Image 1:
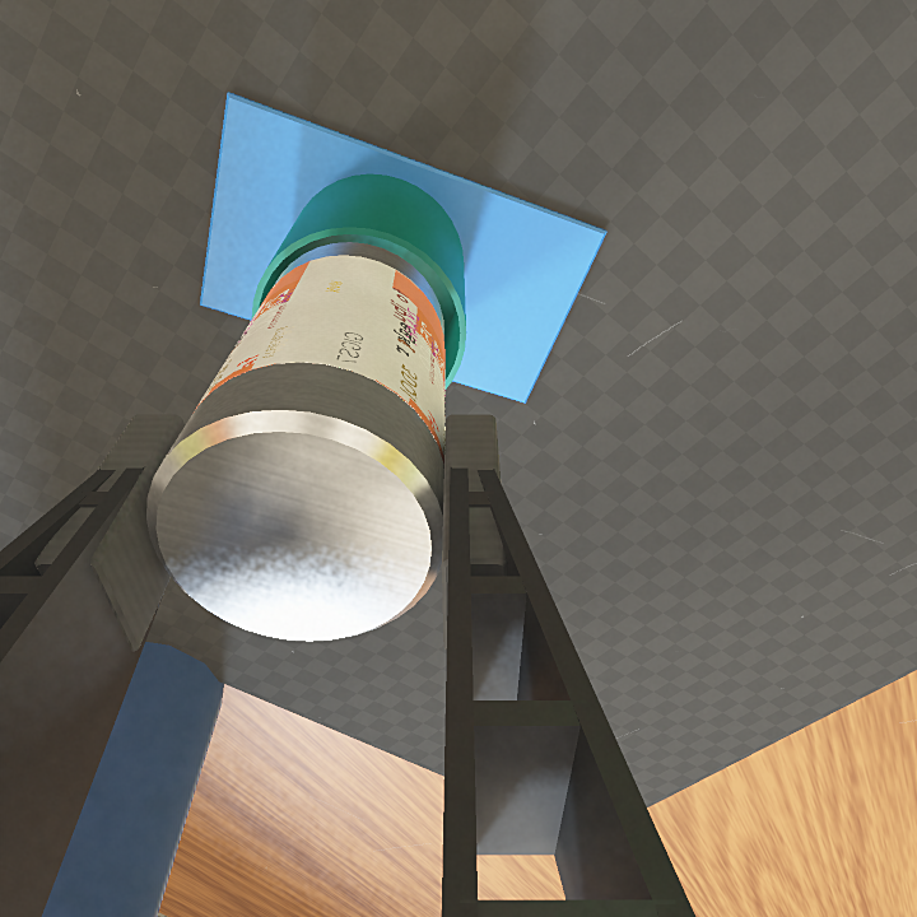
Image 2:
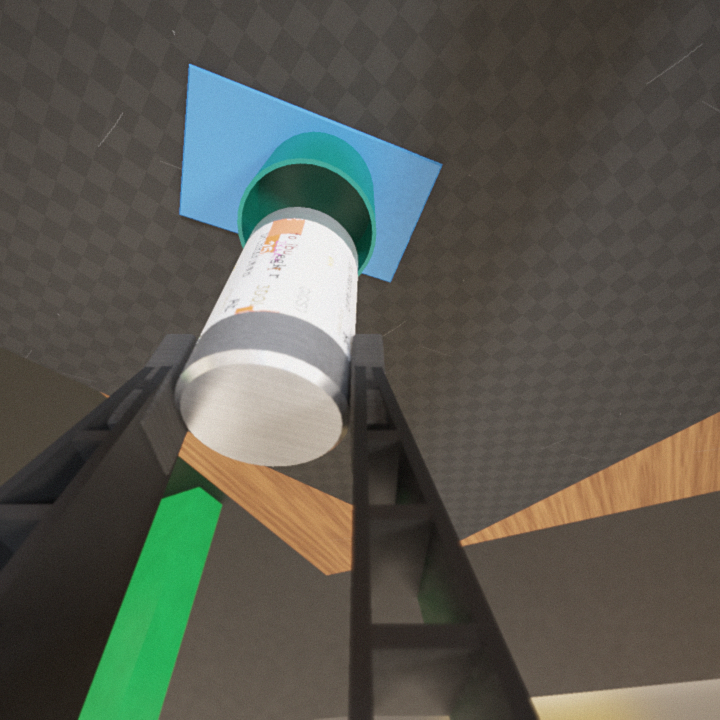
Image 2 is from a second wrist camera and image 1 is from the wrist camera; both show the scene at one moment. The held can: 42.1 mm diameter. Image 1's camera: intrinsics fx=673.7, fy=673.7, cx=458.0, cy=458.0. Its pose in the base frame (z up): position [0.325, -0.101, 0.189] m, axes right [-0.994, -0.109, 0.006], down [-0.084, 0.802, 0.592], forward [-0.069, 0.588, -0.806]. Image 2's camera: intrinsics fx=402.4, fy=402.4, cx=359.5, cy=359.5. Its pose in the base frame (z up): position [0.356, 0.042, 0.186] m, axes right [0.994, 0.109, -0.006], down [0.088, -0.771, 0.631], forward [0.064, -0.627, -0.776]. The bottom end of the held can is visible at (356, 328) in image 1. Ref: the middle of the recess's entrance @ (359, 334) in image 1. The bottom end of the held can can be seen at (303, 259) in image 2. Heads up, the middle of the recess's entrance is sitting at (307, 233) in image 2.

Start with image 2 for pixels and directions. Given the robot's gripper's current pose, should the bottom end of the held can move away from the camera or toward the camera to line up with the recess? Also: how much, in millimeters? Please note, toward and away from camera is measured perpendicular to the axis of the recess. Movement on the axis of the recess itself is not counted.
Toward, 6.2 mm
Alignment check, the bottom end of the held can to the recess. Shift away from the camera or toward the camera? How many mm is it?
Toward, 6.2 mm
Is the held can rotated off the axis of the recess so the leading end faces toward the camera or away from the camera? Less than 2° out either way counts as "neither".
Toward
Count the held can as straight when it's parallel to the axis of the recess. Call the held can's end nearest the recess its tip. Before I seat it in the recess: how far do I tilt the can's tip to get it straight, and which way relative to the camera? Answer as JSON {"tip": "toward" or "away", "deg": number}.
{"tip": "away", "deg": 3}
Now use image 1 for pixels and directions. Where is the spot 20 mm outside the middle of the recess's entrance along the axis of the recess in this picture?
(350, 372)
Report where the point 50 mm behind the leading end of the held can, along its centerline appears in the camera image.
(327, 436)
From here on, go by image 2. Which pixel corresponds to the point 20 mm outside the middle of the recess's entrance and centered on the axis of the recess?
(301, 255)
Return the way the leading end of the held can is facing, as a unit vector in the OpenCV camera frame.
[0.02, -0.67, 0.74]
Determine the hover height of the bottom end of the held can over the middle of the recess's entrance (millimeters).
9.6 mm
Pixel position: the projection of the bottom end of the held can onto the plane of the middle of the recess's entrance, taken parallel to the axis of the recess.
(306, 248)
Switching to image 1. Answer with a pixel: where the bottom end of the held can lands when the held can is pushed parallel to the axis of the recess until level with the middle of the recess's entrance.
(361, 311)
